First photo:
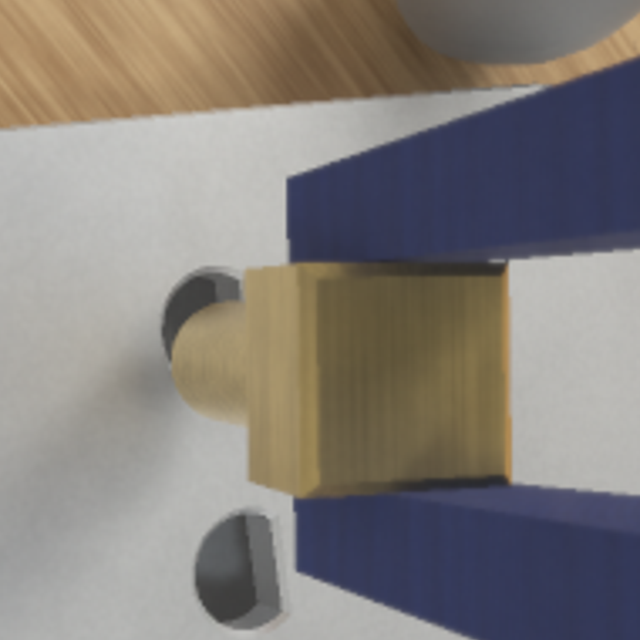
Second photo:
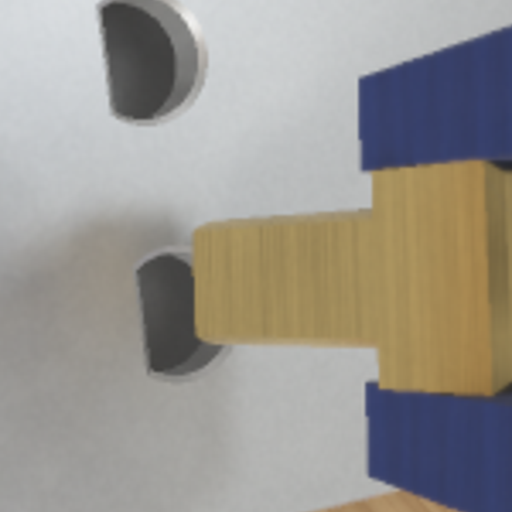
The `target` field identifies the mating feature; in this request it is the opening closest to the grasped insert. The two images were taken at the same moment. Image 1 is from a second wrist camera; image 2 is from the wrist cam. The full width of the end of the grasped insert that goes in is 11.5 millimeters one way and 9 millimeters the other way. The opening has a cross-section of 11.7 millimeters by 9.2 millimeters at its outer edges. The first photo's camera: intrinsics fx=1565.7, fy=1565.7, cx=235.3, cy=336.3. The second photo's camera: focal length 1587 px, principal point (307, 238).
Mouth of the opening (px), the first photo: (218, 331)
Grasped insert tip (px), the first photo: (228, 362)
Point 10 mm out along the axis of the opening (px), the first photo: (268, 329)
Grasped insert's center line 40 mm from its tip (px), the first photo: (395, 376)
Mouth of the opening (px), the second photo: (179, 314)
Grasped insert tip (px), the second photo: (221, 282)
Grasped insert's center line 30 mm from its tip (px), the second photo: (449, 276)
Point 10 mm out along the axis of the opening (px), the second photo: (225, 317)
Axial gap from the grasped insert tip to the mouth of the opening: 5.4 mm
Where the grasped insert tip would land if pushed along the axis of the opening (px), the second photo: (196, 281)
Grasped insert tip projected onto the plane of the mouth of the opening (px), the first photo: (202, 361)
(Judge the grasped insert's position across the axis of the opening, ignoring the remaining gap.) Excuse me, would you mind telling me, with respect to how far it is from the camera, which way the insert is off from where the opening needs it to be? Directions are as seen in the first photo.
Too near the camera
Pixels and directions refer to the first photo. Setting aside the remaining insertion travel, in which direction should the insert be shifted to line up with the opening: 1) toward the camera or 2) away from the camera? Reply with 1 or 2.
2
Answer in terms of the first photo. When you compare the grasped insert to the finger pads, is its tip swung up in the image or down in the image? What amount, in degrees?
Up, 1.1 deg
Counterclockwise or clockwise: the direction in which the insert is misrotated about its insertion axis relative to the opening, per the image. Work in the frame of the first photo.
clockwise
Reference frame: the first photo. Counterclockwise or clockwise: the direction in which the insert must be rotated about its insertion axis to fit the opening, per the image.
counterclockwise
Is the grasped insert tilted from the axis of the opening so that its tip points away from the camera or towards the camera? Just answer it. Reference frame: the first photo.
Away
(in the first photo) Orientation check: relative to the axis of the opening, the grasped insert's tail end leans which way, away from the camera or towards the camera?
Towards
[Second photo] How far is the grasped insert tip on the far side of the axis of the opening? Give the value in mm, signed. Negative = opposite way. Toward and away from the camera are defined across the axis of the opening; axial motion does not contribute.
1.6
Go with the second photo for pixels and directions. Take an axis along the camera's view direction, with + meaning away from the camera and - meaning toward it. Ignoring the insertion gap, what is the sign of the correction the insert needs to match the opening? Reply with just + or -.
-
